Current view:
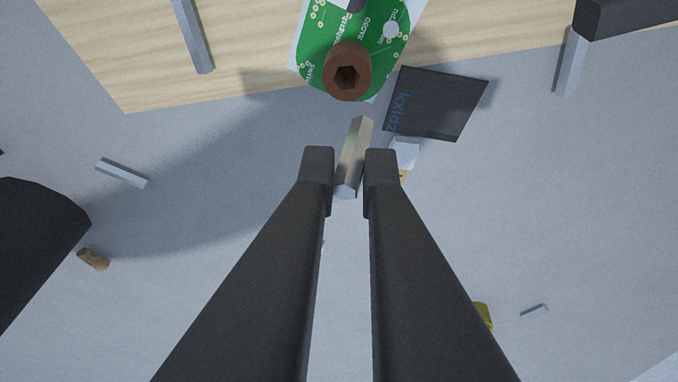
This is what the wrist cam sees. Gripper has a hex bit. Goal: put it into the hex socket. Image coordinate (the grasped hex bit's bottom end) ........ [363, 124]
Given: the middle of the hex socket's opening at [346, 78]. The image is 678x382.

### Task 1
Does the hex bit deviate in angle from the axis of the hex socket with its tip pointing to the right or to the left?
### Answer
right
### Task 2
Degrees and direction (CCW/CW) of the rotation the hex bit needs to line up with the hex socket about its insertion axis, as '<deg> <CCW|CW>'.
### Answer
22 CW
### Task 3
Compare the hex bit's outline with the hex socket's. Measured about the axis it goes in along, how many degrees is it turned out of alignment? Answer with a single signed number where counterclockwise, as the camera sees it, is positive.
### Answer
+22 degrees
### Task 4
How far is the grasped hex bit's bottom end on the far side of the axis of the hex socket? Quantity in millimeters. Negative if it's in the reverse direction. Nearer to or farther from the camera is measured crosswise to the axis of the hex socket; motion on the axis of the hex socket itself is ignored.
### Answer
11.7
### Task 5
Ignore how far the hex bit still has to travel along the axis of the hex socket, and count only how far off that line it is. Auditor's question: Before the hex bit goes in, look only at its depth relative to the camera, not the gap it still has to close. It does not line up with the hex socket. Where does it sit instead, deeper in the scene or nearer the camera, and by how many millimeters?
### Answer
Deeper in the scene, 11.7 mm
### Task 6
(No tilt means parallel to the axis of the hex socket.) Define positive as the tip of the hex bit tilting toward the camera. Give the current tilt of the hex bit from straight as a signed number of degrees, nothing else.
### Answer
7
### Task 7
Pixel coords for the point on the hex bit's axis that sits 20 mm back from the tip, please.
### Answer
[351, 165]
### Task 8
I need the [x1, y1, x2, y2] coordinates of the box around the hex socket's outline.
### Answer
[333, 66, 359, 90]
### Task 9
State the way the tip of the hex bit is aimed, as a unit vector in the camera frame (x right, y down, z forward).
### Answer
[0.23, -0.77, 0.60]
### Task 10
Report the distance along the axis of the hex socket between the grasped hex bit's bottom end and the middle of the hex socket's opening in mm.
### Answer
9.1 mm
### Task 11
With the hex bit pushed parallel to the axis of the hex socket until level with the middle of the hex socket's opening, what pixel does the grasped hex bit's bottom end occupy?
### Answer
[363, 110]
